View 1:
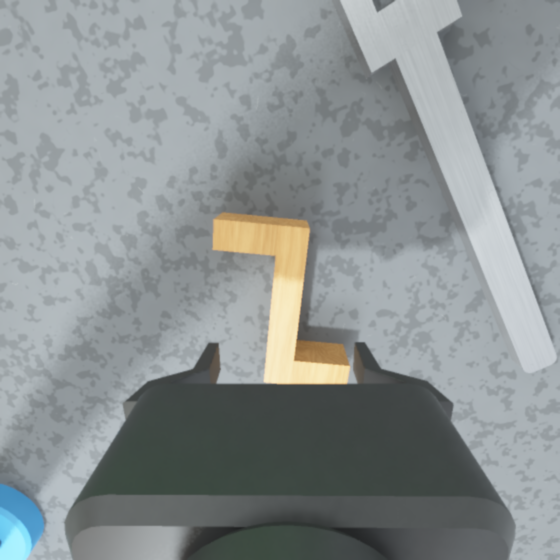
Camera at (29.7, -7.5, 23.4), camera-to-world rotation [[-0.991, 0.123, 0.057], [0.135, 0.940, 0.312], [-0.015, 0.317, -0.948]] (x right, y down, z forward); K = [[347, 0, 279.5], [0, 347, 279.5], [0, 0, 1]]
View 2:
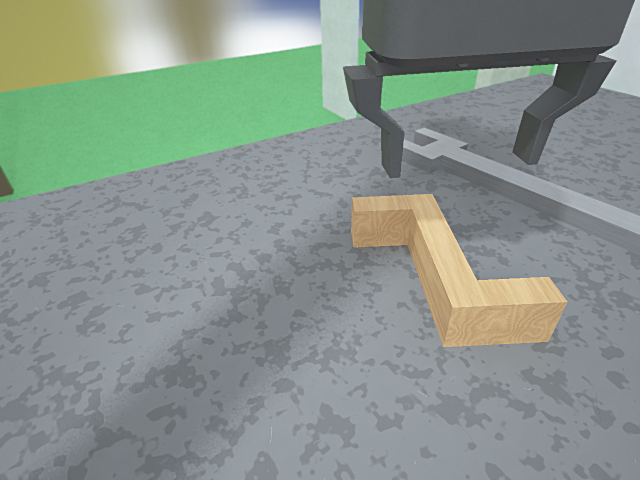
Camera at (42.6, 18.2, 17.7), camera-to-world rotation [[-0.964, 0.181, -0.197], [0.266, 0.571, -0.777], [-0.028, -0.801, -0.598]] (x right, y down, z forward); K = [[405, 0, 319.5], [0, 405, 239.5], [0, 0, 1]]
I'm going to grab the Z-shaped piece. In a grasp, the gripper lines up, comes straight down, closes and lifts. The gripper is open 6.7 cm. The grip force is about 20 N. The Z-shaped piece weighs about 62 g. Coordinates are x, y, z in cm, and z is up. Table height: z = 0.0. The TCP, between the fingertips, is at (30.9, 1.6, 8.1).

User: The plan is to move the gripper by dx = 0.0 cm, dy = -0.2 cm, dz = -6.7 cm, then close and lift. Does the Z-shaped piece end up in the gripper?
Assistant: Yes.

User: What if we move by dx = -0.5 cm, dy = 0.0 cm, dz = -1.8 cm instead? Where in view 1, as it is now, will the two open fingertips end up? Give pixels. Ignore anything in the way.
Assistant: (234, 338) and (356, 337)

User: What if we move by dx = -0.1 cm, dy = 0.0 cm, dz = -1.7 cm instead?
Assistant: (227, 339) and (349, 339)
